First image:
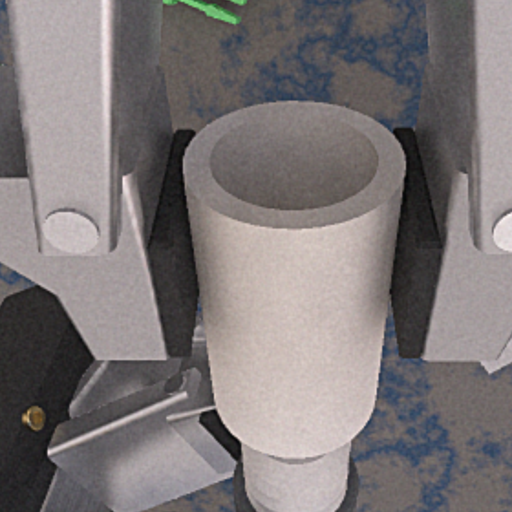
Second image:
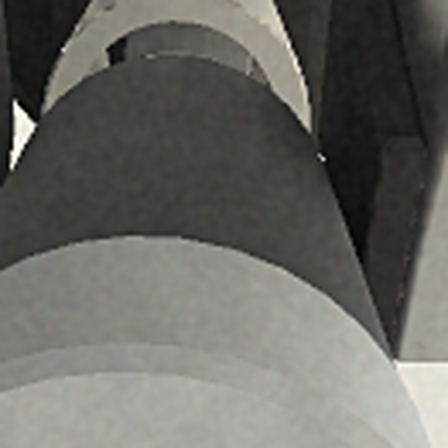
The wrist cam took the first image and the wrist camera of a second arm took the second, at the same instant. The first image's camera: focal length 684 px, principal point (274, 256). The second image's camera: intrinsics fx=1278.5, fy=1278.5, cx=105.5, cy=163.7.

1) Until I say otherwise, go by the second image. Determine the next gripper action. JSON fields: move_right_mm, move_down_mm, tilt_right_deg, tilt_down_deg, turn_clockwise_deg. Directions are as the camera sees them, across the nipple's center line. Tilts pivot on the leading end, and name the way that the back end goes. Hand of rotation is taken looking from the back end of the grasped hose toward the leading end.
{"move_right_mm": 0.1, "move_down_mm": 0.1, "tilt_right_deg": 0, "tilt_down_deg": 0, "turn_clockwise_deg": 0}
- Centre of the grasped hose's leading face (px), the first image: (294, 387)
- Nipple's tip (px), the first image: (295, 424)
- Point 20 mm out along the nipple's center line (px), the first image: (295, 334)
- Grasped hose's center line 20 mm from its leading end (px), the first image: (294, 284)
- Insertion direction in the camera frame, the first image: [0.02, 0.74, 0.68]
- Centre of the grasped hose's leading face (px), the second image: (175, 122)
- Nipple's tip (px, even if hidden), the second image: (174, 150)
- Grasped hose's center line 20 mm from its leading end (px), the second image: (179, 75)
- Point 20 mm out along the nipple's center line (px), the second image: (178, 96)
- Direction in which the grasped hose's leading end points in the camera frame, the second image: [-0.07, 0.26, -0.96]
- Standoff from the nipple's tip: 8.9 mm
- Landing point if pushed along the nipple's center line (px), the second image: (173, 148)
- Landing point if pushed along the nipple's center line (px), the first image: (294, 424)
